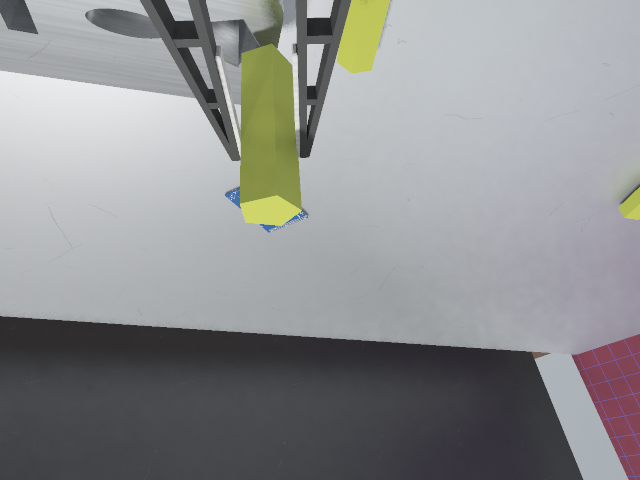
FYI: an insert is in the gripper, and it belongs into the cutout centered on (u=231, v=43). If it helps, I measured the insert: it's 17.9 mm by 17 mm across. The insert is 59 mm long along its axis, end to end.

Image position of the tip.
(265, 66)

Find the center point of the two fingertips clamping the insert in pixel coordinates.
(270, 154)

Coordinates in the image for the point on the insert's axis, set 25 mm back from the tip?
(267, 120)

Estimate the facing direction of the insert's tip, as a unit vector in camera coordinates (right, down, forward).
[-0.08, -0.90, 0.42]

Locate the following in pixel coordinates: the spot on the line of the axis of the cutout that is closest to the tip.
(230, 61)

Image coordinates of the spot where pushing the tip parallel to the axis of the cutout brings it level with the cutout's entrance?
(265, 47)

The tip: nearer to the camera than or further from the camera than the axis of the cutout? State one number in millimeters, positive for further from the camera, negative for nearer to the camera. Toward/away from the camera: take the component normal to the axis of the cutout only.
0.6

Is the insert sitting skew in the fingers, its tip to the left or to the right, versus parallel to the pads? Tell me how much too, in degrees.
0°

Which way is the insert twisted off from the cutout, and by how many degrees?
Counterclockwise, 14°
